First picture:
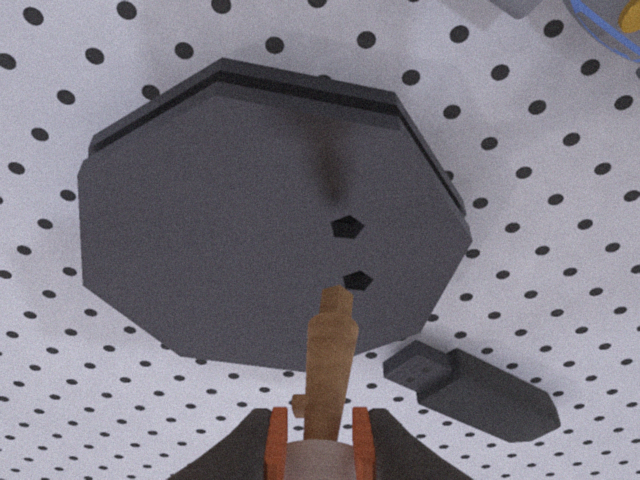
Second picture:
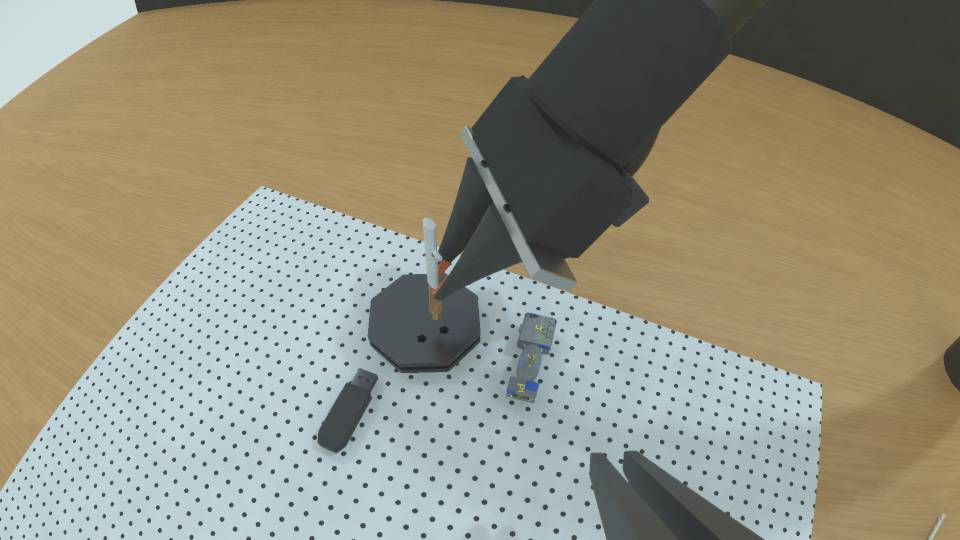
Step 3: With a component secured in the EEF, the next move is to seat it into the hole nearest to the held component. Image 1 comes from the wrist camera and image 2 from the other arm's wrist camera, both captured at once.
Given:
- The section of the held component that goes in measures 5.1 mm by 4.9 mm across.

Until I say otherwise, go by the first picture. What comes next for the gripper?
Tilt the component's rear end 6° to the right, pivoting on its tip. Move the component 2.0 mm to the right and 3.6 mm nearer to the camera. Then guide it straight in.
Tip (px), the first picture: (337, 294)
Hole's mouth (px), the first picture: (346, 227)
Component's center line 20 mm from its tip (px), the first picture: (324, 401)
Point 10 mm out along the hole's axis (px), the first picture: (348, 271)
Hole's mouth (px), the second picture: (444, 330)
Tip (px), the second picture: (436, 317)
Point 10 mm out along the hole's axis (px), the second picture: (443, 320)
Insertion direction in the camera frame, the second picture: [-0.03, 0.65, 0.76]
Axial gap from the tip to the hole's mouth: 11.8 mm
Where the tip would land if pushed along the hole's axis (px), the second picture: (437, 329)
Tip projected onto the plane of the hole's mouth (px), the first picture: (335, 242)
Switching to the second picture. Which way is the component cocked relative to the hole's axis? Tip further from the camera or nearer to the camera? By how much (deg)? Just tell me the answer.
6° nearer
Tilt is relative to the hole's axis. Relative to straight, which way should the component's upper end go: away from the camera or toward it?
Its upper end should go toward the camera.
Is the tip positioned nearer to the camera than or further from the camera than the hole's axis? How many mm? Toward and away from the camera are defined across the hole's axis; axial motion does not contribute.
1.2 mm further
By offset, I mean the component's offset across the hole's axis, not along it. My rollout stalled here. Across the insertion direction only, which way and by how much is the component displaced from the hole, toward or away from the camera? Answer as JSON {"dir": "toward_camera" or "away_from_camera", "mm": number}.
{"dir": "away_from_camera", "mm": 1.2}
